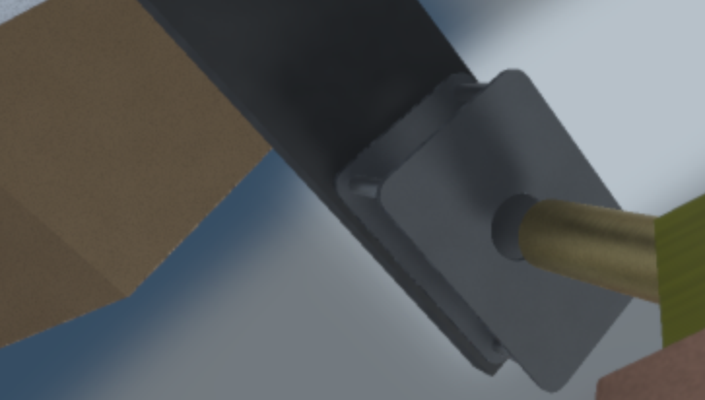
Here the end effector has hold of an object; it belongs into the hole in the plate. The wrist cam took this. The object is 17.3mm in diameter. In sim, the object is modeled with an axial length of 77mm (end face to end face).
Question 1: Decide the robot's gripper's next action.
It's lined up and straight, so push it straight in.
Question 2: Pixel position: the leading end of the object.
[548, 233]
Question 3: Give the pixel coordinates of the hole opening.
[520, 227]
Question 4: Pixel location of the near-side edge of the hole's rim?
[492, 220]
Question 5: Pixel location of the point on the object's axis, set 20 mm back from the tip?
[596, 244]
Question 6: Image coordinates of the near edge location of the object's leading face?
[519, 227]
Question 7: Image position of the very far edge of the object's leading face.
[576, 240]
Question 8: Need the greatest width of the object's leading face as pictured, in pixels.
71
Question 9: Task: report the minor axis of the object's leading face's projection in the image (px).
58
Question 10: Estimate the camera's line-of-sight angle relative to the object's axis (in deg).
34
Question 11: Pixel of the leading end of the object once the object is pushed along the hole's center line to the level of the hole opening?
[520, 227]
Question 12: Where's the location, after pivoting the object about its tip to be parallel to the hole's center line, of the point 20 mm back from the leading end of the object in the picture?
[596, 244]
